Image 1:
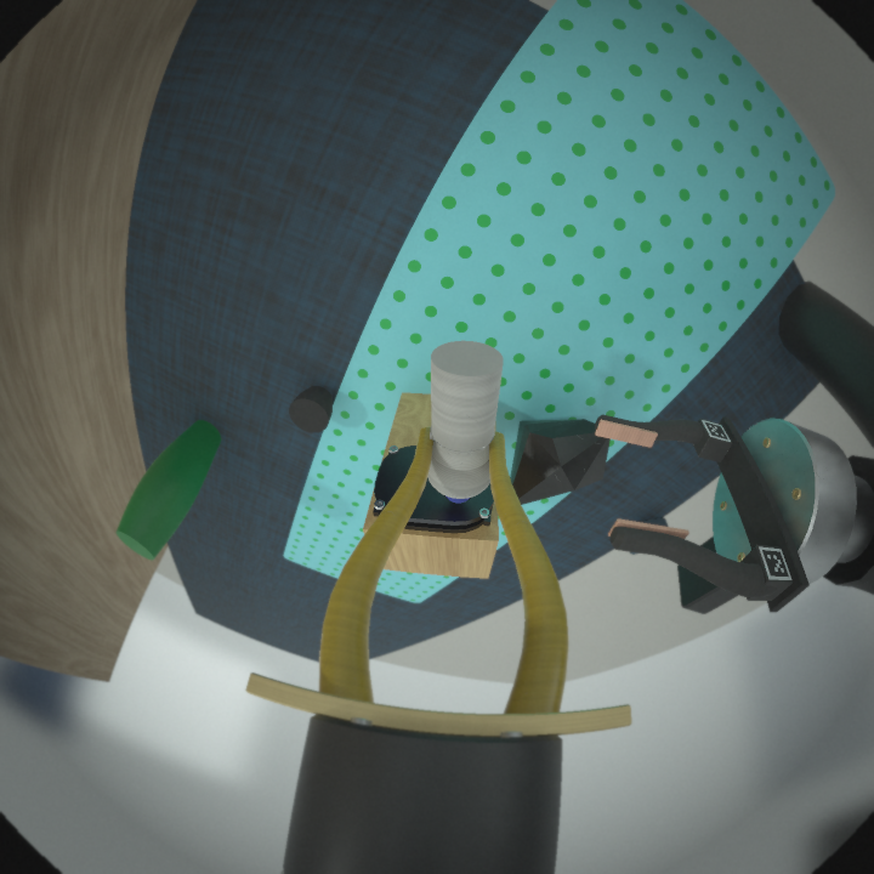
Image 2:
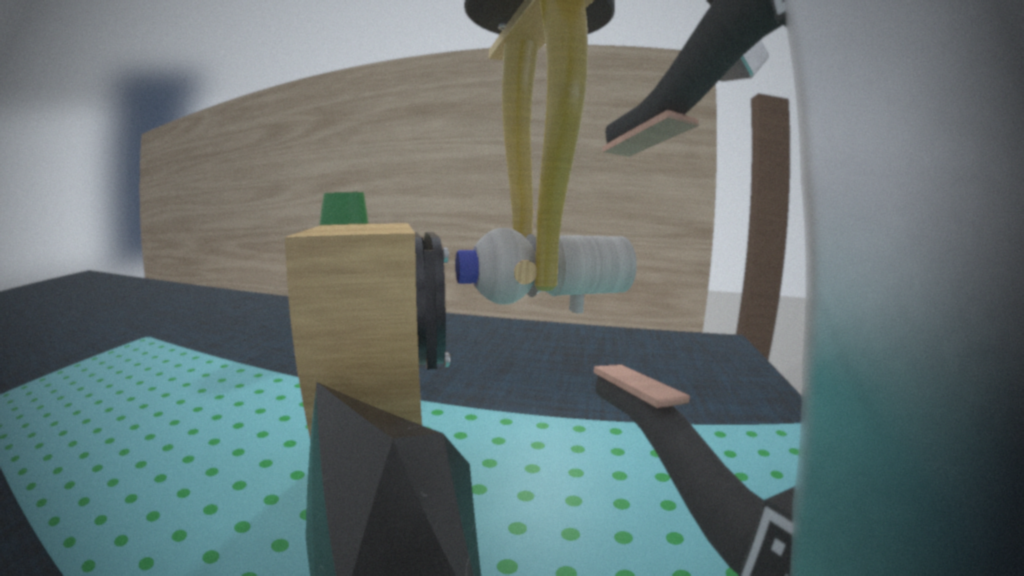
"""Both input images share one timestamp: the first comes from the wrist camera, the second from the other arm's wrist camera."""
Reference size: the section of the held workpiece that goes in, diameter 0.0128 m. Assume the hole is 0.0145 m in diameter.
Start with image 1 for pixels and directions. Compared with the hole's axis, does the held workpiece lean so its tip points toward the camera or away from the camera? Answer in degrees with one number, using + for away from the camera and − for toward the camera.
0
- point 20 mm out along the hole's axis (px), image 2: (490, 282)
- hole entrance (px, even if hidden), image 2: (439, 284)
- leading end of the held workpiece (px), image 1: (458, 492)
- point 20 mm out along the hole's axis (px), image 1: (460, 463)
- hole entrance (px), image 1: (458, 491)
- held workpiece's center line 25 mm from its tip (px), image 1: (461, 454)
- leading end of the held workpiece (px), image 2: (457, 267)
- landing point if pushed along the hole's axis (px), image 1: (457, 501)
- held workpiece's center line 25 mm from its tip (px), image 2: (520, 265)
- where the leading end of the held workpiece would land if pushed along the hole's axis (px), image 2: (439, 267)
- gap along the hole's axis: 7 mm
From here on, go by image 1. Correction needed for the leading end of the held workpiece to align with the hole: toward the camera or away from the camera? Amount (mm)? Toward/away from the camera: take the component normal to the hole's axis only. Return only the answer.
6 mm away
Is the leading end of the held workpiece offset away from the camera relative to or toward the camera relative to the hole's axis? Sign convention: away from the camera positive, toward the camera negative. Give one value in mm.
-6
